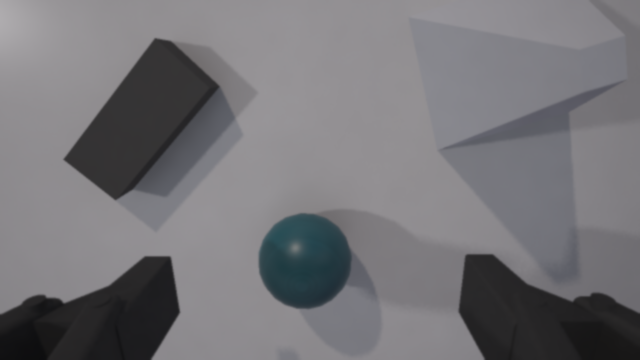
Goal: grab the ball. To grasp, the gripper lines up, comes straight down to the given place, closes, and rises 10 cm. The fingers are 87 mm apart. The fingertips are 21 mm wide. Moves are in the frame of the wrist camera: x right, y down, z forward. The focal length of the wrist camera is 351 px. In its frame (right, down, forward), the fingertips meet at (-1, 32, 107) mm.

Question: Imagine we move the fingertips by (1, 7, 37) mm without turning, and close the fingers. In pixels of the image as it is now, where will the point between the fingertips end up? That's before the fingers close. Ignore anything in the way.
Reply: (320, 275)

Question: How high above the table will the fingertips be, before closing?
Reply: 15 mm

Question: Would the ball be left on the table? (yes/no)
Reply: no

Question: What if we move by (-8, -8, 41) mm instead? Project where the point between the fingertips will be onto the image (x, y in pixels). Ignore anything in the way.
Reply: (298, 236)

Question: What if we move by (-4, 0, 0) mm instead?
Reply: (303, 285)
